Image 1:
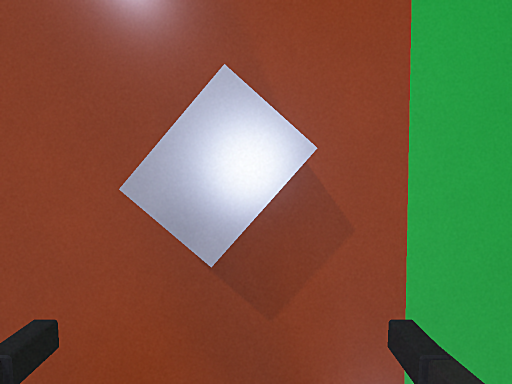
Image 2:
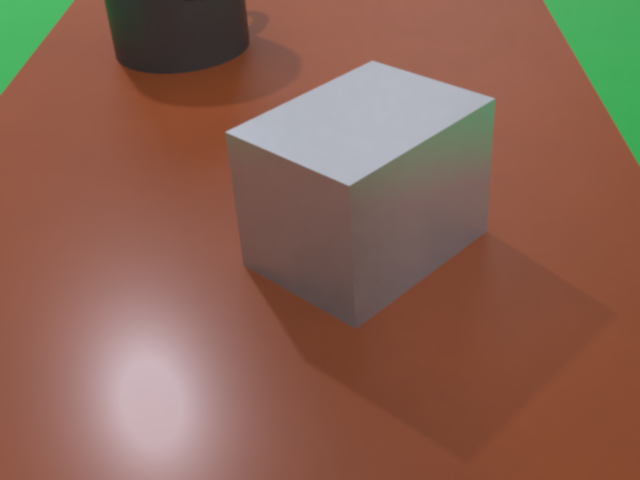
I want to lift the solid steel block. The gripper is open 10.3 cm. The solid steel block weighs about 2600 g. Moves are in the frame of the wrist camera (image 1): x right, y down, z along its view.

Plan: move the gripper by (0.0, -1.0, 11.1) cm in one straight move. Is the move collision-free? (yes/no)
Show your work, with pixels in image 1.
Path of the gripper's tip: (223, 333) to (240, 242)
Height above the table: 12.7 cm to 1.5 cm
Nothing is in the way.
Answer: yes

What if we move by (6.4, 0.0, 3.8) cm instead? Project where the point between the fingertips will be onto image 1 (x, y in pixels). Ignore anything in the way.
(378, 292)
